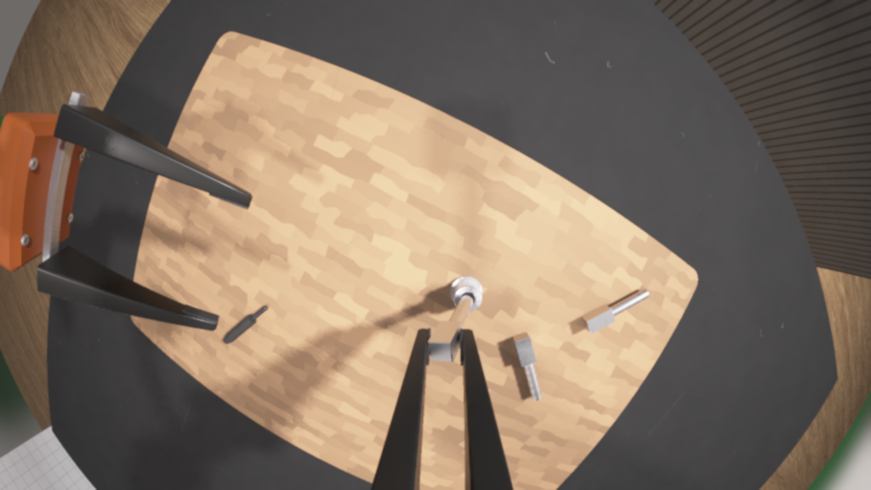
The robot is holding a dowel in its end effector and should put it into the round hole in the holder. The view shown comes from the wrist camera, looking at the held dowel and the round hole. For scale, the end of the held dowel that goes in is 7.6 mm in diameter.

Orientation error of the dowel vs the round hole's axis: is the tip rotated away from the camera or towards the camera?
towards
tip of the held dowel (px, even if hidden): (467, 300)
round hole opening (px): (467, 299)
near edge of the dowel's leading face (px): (465, 296)
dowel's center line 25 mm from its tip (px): (456, 321)
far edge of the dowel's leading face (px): (468, 305)
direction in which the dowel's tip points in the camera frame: [0.31, -0.29, 0.91]
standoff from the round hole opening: 3 mm
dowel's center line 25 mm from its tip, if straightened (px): (469, 313)
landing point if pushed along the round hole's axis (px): (466, 299)
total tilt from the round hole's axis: 20°
